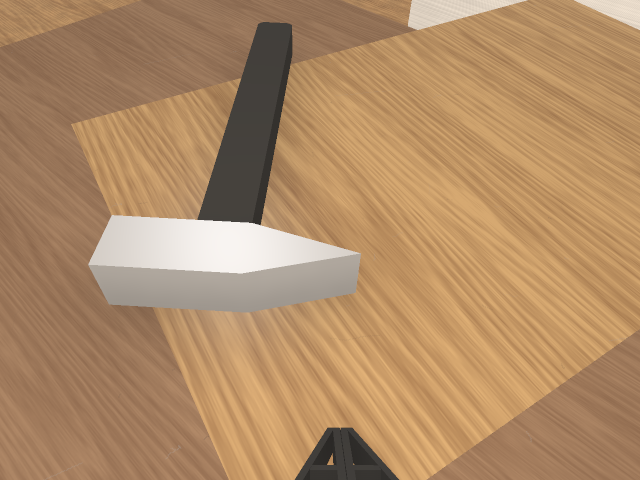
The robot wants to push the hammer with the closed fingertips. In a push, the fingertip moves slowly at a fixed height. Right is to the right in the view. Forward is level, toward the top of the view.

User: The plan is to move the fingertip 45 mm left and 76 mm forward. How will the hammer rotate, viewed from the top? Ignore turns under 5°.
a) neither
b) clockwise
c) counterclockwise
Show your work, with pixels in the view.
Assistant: The push goes from (339, 438) to (222, 246).
In the view, it goes mostly up.
The center of mass is at (216, 243). Projected to the push's height, it's at (213, 229).
The push's line passes through the center of mass.
Pushing up, through the center of mass, slides it with almost no turn.
Answer: a
